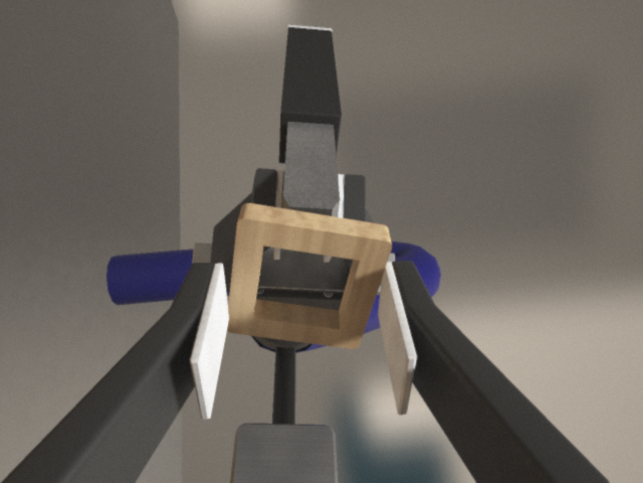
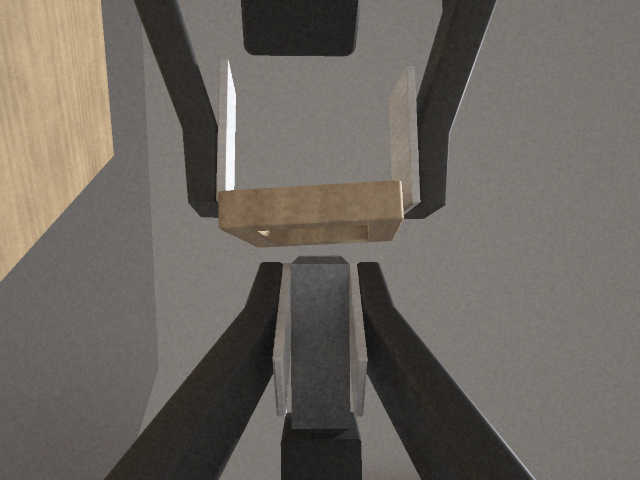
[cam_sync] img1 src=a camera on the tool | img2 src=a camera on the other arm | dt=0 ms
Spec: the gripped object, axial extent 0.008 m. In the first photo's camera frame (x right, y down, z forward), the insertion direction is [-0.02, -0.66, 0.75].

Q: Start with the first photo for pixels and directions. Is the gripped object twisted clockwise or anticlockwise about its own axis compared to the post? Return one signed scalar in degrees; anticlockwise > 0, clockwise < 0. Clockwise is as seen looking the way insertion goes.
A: -6
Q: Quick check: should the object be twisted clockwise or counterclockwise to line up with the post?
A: counterclockwise
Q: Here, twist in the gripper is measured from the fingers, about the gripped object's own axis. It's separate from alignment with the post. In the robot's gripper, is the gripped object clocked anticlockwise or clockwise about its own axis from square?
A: Clockwise
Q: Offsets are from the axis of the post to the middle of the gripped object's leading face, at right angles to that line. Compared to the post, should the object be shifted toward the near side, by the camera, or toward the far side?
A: Toward the near side, 13.6 mm.
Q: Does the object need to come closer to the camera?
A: Yes.
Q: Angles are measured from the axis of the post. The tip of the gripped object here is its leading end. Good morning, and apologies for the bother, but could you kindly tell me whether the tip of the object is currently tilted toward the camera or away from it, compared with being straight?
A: Away
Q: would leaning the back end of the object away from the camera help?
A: yes
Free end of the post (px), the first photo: (309, 224)
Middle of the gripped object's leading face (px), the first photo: (304, 272)
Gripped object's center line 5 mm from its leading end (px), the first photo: (304, 282)
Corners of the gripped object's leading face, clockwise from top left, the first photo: (242, 201), (390, 225), (356, 330), (229, 313)
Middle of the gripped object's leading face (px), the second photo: (317, 235)
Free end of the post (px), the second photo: (319, 255)
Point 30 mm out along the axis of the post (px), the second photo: (318, 151)
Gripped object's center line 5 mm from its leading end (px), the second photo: (317, 216)
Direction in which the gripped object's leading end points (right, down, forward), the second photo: [0.04, 0.99, -0.13]
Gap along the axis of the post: 5.6 mm
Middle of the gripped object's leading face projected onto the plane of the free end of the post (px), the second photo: (318, 257)
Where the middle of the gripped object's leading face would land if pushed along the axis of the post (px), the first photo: (304, 259)
